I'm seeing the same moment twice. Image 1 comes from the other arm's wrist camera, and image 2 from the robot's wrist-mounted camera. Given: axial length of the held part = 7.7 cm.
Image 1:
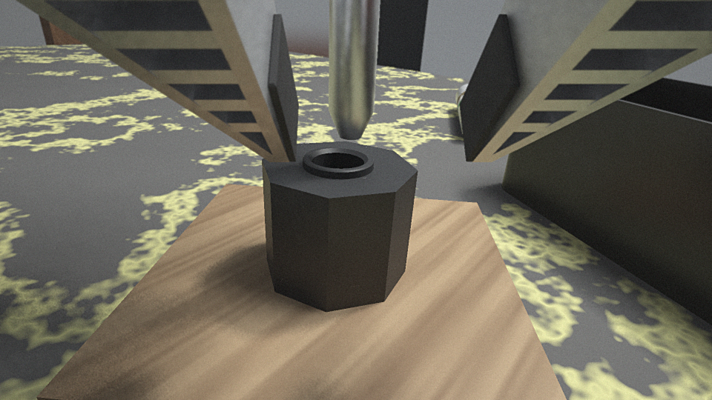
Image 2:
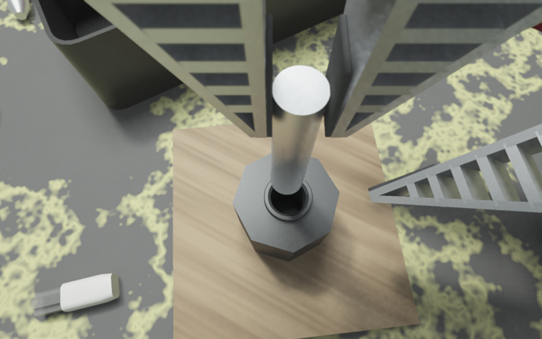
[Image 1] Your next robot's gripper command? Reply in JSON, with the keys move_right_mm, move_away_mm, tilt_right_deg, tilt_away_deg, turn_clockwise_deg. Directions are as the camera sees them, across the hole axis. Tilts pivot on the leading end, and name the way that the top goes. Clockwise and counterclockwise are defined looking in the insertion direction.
{"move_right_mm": -3.6, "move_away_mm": -0.8, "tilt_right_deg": 1, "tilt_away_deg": 0, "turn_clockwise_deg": 0}
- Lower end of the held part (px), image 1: [350, 136]
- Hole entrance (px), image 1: [338, 157]
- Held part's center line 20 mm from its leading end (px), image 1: [352, 71]
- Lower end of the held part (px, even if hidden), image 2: [285, 184]
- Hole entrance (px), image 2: [288, 196]
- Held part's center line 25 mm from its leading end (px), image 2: [288, 165]
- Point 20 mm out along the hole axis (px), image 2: [290, 182]
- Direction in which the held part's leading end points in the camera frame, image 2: [-0.01, 0.35, 0.94]
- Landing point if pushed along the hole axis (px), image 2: [285, 189]
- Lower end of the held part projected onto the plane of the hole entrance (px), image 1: [349, 157]
